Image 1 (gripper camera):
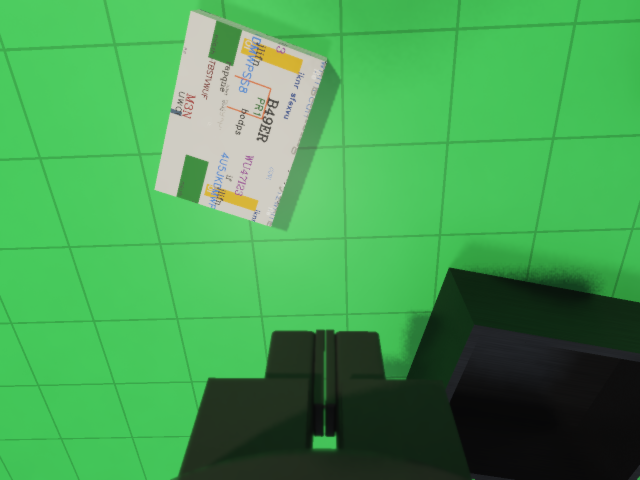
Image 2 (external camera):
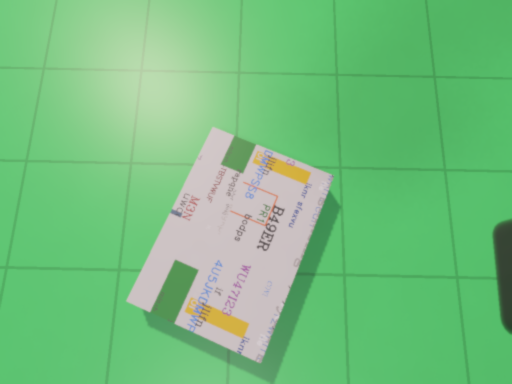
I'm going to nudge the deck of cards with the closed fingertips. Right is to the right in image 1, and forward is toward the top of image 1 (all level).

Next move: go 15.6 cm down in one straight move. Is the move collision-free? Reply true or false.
false
